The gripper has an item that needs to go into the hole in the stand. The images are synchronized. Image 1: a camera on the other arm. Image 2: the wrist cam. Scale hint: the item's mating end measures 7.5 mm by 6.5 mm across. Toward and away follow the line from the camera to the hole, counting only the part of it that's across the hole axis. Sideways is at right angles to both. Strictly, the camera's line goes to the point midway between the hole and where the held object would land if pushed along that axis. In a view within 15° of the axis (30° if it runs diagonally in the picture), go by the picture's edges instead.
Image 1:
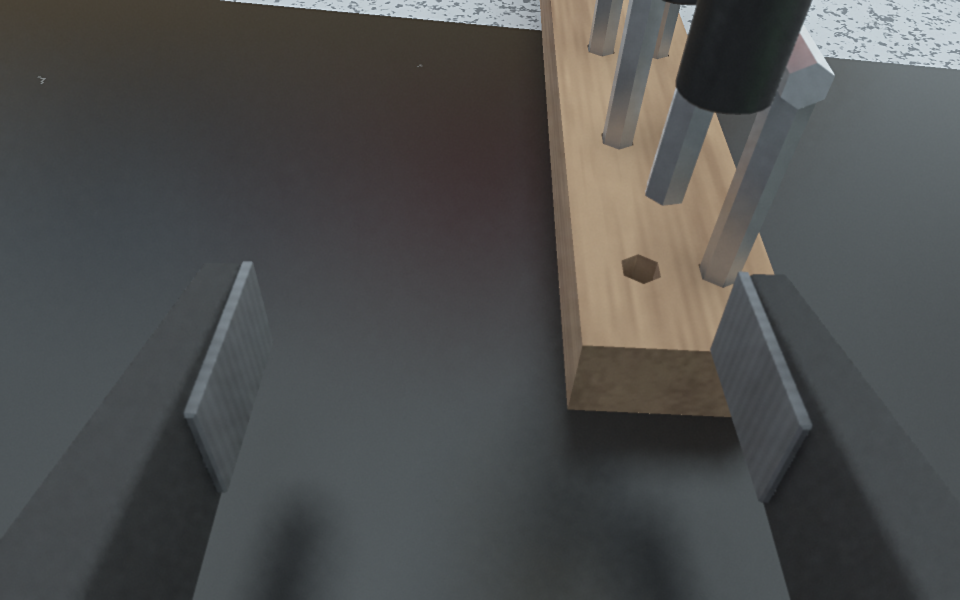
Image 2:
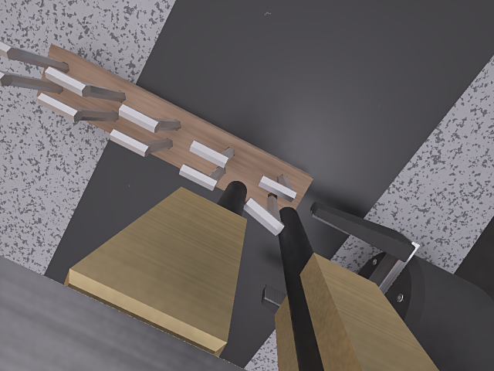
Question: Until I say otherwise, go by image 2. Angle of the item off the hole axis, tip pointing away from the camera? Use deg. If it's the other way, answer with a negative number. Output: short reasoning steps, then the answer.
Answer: Tip at [271, 200]
50 mm back along its center line: [274, 224]
If it were straight, that would be at [275, 229]
The difference has a component of 4.6 px towards the camera
At about 1.91 px/mm, that's 4.6 / 1.91 = 2.4 mm
Its rear end leans asin(2.4 / 50) = 3° that way, so its tip points away from the camera
Answer: 3
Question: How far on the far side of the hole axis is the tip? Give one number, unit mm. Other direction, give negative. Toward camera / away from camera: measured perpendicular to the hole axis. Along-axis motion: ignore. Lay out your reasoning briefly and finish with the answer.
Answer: Image 2: tip at [271, 200], hole at [272, 196]
Image 1: tip at [663, 195], hole at [640, 268]
Let g be the gap along the axis, d the offset away from image 2's camera, and s the offset to the right in image 2
s ≈ -1.2 mm
In image 2 it looks 2.4 mm out along the axis: 0.27 g + 0.96 d + 0.01 s = 2.4
In image 1 it looks 13.5 mm out along the axis: 0.74 g - 0.54 d - 0.4 s = 13.5
Solving: g = 16.1 mm, d = -2.0 mm
Answer: -2.0
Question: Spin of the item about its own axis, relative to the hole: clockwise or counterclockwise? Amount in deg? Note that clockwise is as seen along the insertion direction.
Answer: clockwise, 13 deg
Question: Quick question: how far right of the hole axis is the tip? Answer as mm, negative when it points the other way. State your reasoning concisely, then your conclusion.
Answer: Tip at [271, 200], hole at [272, 196]
Gap along the axis ≈ 16.1 mm
Pushed straight in, it lands at [270, 194]
Its miss has a component of 1.7 px left
Scale that way ≈ 1.35 px/mm
Offset = 1.7 / 1.35 = 1.3 mm
Answer: -1.3
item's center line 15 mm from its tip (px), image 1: [688, 120]
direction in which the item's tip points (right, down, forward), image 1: [-0.07, 0.70, 0.71]
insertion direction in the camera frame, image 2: [0.06, -0.22, 0.97]
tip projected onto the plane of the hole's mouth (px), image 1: [644, 261]
